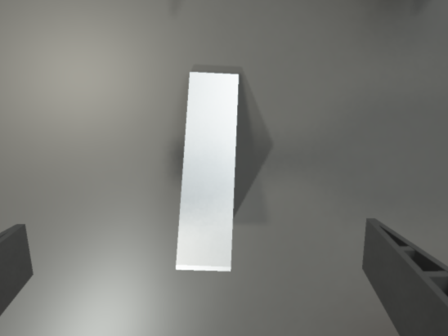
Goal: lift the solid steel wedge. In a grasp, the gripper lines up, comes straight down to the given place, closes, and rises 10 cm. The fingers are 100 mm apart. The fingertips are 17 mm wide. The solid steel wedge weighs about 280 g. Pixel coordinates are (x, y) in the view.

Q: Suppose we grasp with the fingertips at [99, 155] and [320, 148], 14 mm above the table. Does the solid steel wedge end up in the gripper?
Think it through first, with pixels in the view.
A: Way in: clear.
The fingers overlap it by 9 mm from their tips.
Width at the pads: 23 mm
Once gripped, the pads press on it head-on.
Weight: about 280 g
Center of mass: [209, 183], 15 mm horizontally from the middle of where it's gripped
The pads can hold that.
Answer: Yes.
